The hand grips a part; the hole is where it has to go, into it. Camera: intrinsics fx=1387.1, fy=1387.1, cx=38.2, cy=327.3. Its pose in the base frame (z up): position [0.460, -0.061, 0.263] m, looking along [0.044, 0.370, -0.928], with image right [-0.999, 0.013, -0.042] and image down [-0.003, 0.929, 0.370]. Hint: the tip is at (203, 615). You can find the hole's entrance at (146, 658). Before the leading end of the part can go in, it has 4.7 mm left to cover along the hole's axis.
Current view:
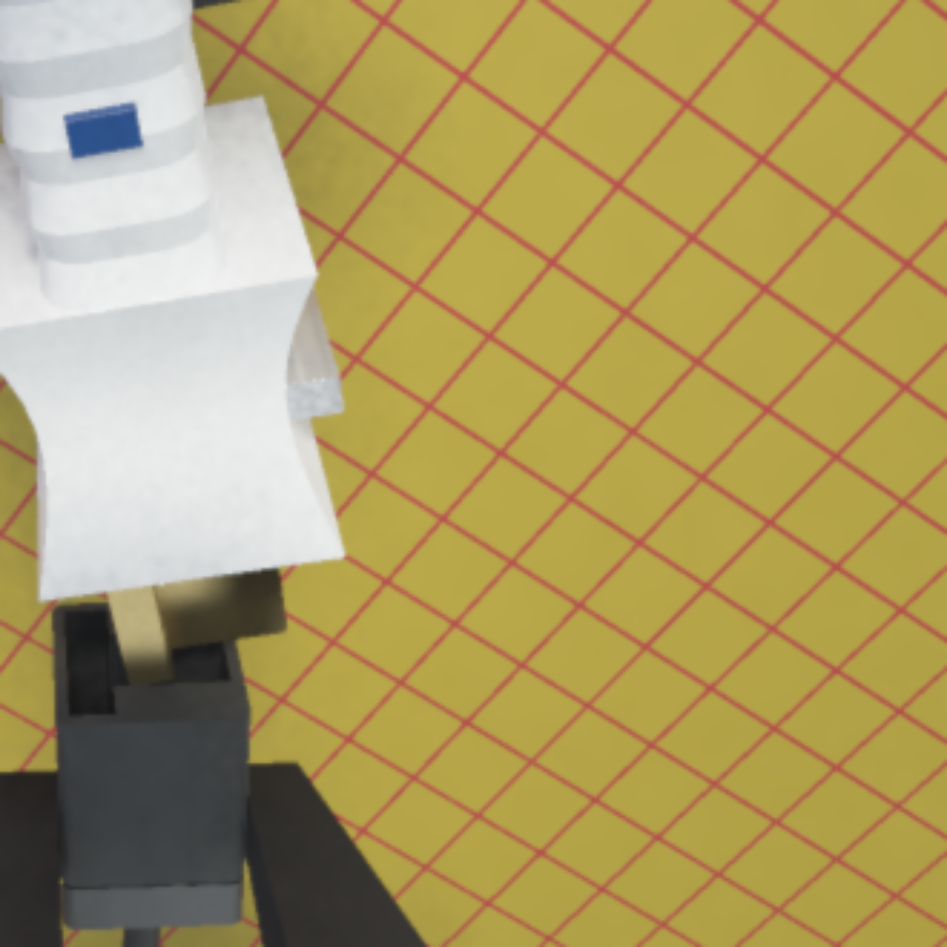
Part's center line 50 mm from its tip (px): (119, 173)
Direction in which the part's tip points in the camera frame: [0.20, 0.79, 0.58]
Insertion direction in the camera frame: [0.03, 0.90, 0.43]
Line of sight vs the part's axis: 42 degrees
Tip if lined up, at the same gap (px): (146, 619)
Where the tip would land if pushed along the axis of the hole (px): (203, 654)
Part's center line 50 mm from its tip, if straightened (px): (214, 117)
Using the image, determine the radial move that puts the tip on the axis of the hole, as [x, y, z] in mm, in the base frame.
[5.6, 0.1, 0.5]
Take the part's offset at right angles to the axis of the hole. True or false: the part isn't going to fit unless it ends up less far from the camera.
True
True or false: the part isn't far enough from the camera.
False
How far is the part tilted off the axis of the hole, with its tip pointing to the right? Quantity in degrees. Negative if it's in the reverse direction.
8
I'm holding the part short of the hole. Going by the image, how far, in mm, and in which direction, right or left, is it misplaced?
6 mm, right
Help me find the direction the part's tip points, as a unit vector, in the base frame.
[-0.17, 0.95, -0.25]
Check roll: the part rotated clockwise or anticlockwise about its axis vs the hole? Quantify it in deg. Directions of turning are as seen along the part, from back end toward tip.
Clockwise, 1 degree
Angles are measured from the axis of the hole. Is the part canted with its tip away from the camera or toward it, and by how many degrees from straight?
Tip away from the camera, 11°
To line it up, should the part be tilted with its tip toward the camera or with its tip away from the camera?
Tilt it 11° with its tip toward the camera.
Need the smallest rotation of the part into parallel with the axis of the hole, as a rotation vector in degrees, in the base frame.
[10, 0, -9]
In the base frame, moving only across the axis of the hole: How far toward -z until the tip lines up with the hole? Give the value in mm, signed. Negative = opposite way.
-1
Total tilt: 14 degrees
